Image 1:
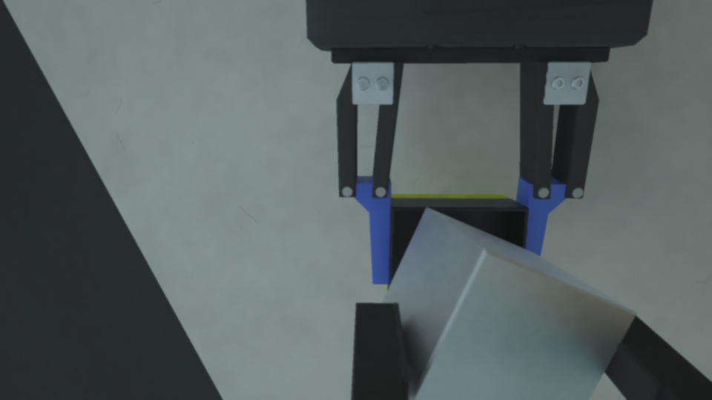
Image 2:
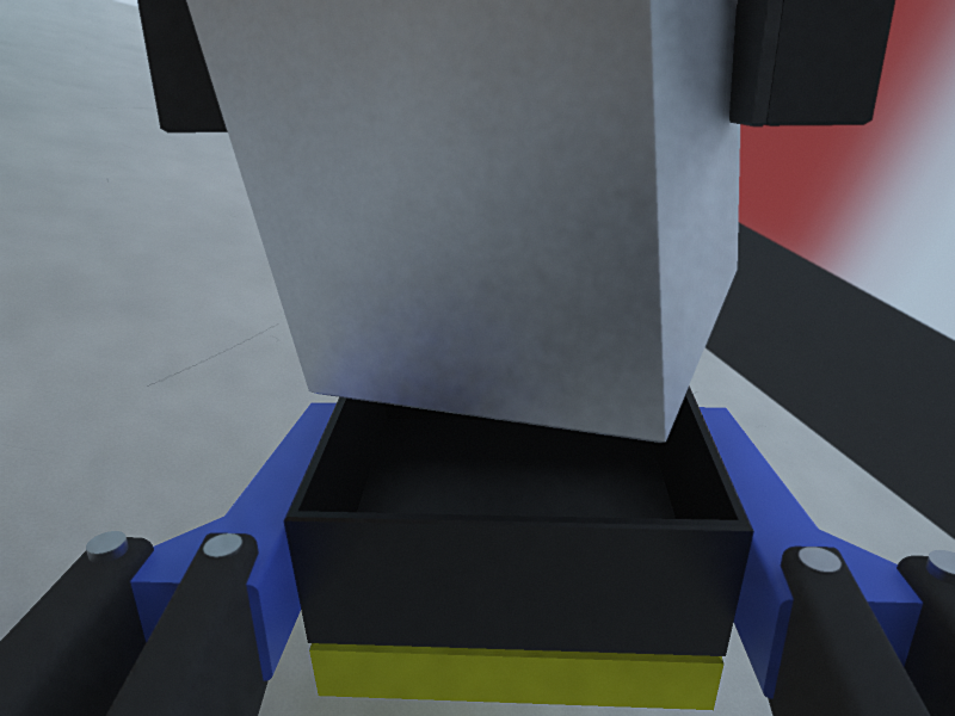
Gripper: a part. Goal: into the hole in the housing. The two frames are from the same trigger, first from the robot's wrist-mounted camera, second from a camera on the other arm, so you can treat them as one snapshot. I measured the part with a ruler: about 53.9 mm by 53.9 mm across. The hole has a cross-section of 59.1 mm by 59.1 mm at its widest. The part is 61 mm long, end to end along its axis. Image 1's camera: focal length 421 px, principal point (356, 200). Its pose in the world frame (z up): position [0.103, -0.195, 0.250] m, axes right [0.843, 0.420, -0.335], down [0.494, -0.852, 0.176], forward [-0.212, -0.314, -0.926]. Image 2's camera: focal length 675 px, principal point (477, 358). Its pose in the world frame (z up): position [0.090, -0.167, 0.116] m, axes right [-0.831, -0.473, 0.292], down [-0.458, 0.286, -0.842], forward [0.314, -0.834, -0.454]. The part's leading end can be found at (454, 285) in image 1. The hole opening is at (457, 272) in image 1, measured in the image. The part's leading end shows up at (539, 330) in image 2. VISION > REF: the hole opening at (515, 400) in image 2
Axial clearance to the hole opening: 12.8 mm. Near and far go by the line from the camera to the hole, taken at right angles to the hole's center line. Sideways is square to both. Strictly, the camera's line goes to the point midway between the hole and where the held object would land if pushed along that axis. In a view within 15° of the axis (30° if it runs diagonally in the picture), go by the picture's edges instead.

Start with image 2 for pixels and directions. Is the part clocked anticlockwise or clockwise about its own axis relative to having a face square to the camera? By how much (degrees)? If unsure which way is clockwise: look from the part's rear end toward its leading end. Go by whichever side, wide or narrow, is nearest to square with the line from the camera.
clockwise, 25.3°
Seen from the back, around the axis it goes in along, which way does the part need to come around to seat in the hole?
Counterclockwise
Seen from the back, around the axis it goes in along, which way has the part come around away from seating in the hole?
Clockwise
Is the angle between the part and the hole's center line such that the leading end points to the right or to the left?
right
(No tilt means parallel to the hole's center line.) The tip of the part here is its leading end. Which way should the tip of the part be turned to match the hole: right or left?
Left
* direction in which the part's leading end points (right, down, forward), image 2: [0.15, 0.88, 0.45]
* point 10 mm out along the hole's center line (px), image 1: (461, 280)
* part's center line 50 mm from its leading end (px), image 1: (506, 344)
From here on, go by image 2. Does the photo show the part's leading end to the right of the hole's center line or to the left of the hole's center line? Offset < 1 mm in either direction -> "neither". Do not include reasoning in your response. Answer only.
right
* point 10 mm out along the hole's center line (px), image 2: (515, 348)
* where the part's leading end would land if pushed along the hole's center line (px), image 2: (537, 396)
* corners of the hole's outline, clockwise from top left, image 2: (377, 326), (657, 327), (738, 520), (297, 511)
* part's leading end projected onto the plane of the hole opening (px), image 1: (448, 275)
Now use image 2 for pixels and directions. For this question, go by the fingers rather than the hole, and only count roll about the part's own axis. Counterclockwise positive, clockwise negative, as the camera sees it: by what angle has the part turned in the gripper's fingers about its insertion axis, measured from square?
-23.8°
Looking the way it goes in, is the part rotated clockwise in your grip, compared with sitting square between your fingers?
Yes
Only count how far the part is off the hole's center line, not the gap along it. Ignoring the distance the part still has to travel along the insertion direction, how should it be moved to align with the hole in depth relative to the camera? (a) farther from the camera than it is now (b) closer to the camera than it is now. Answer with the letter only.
b
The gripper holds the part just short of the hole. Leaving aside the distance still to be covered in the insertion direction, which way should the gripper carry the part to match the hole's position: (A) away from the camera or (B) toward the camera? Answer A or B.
B
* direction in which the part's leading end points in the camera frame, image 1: [-0.11, -0.18, 0.98]
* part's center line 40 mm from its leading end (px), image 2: (506, 71)
